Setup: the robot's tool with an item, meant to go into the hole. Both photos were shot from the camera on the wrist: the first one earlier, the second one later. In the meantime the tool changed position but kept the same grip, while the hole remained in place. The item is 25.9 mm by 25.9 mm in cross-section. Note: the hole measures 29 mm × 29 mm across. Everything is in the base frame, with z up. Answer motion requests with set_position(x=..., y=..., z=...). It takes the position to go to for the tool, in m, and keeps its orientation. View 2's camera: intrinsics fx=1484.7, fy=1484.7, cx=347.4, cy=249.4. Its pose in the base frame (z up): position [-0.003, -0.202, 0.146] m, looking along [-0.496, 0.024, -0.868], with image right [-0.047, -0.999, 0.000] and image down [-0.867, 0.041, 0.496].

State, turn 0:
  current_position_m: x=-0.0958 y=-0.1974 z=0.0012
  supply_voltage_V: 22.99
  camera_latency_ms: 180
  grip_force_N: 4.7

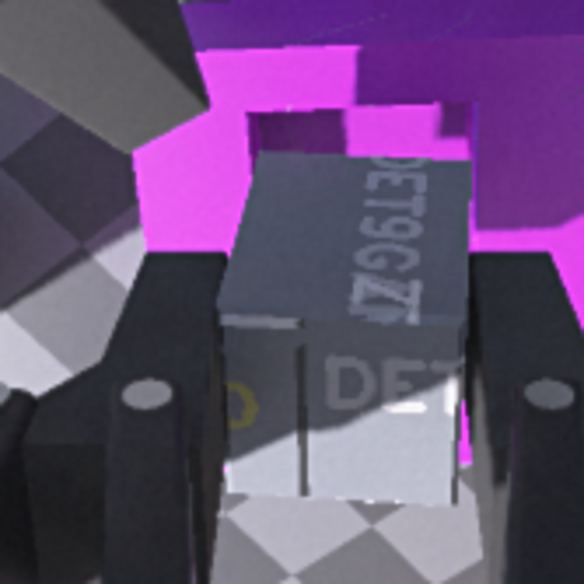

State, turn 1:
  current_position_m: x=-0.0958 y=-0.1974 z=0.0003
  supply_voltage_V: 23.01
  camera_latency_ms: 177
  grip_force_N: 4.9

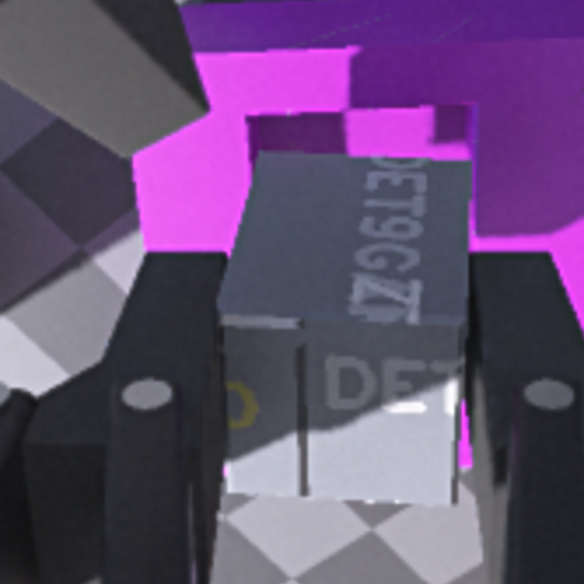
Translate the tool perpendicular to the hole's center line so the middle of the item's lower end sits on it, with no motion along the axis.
set_position(x=-0.0975, y=-0.1974, z=0.0003)
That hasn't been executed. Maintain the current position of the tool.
set_position(x=-0.0958, y=-0.1974, z=0.0003)
